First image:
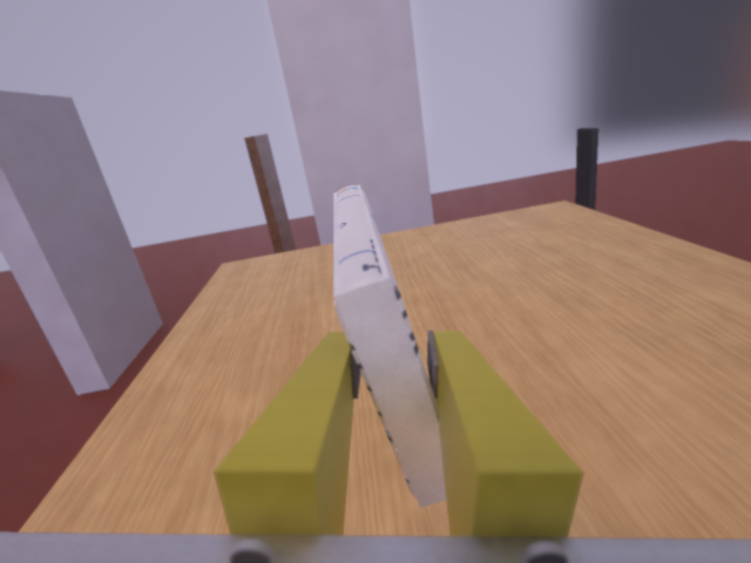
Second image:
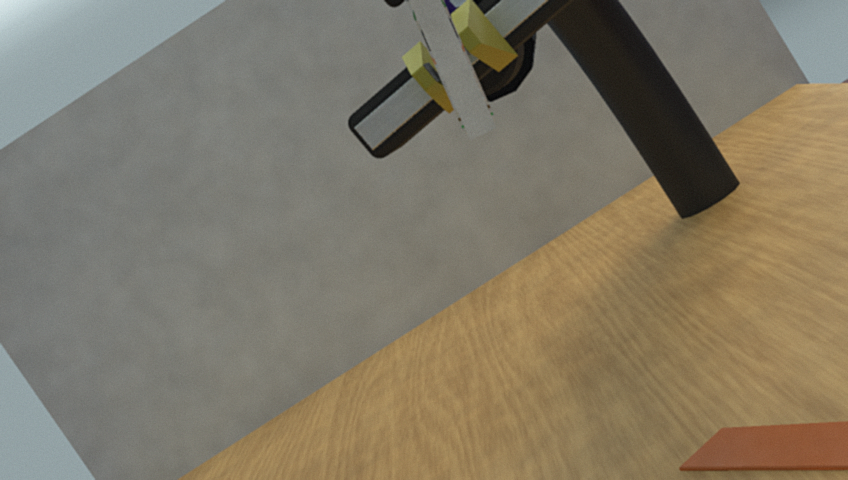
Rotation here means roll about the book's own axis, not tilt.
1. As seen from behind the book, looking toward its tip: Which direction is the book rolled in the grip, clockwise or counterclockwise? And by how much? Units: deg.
Counterclockwise, 16°

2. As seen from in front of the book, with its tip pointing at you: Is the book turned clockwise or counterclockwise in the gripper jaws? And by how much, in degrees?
Clockwise, 16°
